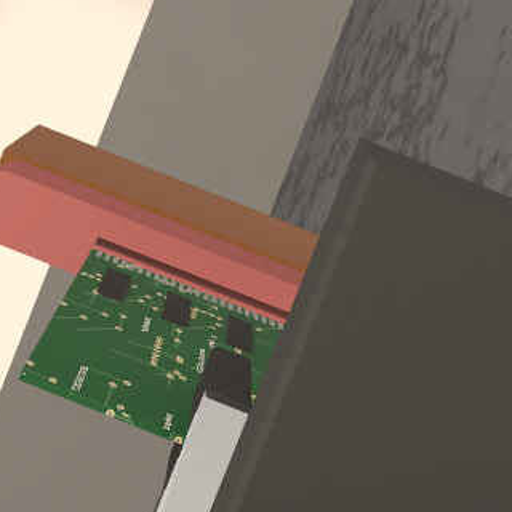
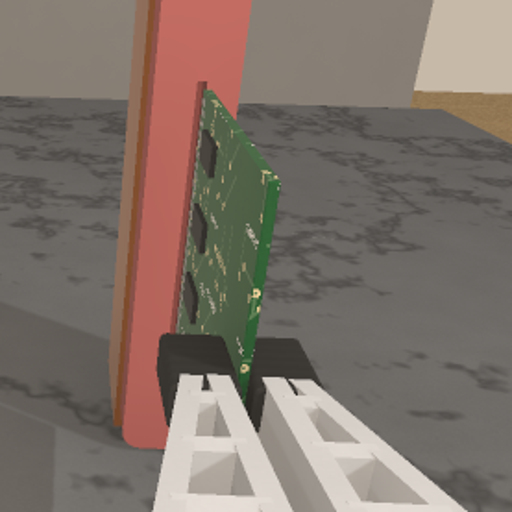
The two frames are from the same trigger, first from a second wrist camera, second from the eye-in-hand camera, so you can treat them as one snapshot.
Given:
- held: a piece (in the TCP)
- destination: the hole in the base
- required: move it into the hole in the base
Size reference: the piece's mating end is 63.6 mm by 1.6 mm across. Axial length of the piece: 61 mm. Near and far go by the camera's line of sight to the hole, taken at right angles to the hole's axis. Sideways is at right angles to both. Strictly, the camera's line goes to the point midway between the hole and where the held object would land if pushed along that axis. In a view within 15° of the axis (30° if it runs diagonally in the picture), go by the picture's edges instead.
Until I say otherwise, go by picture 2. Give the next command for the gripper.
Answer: It's lined up and straight, so slide it straight in.
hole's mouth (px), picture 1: [221, 290]
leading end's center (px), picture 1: [220, 302]
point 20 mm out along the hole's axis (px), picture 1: [218, 324]
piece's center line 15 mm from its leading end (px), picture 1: [218, 329]
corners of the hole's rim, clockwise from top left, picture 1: [100, 237], [346, 335], [343, 342], [97, 245]
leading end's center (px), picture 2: [189, 247]
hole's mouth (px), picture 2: [185, 234]
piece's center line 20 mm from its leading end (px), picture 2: [202, 285]
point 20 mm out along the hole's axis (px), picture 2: [197, 269]
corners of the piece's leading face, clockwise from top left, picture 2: [202, 95], [211, 95], [177, 377], [170, 376]
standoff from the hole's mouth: 7.6 mm
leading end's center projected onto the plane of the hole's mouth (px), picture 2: [185, 234]
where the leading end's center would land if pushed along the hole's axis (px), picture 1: [221, 290]
